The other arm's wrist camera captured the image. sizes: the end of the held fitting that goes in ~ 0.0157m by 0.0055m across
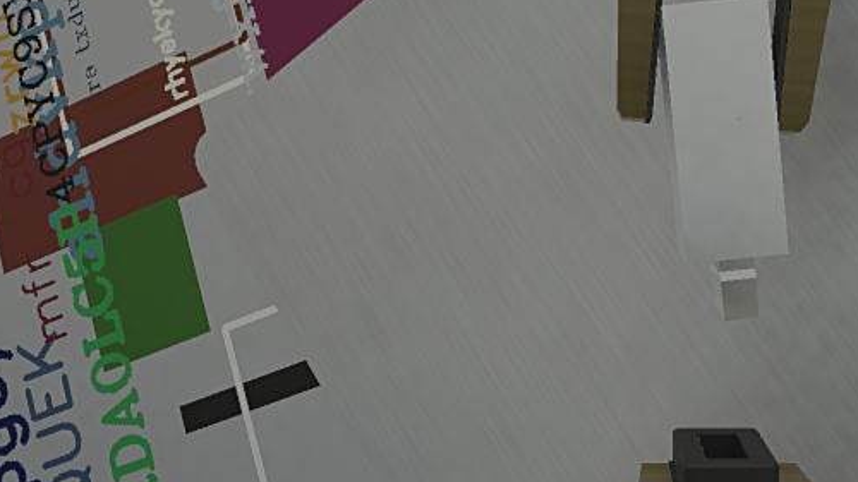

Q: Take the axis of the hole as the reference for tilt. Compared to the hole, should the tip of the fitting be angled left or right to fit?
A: Left.

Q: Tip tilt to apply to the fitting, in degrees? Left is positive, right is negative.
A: +5.8°

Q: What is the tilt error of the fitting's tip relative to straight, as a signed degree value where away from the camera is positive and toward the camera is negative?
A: +3.4°

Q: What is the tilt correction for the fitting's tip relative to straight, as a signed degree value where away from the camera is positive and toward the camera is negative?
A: -3.4°

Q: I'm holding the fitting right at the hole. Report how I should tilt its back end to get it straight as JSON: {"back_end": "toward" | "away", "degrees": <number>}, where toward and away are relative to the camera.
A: {"back_end": "away", "degrees": 3.4}

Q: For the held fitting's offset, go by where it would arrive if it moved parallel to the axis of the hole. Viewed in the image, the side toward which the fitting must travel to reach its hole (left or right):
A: Left

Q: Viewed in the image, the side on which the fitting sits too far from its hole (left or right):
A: Right

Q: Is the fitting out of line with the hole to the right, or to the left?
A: right
